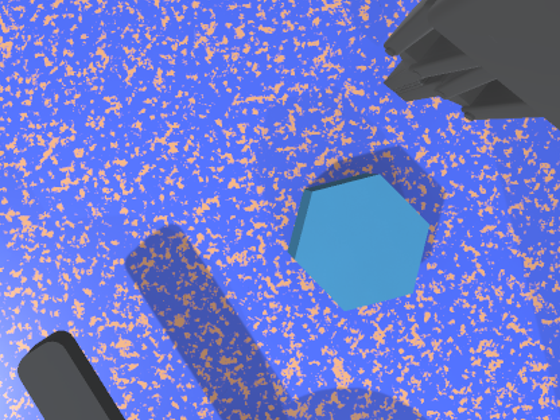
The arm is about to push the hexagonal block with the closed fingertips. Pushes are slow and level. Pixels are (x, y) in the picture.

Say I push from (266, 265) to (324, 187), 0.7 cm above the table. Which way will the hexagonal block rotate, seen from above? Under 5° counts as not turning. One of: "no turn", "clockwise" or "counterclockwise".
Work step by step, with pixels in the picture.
In the picture, it goes mostly up.
The center of mass is at (355, 238).
The push's line passes left of the center of mass.
Pushing up, left of the center of mass, turns it clockwise.
Answer: clockwise
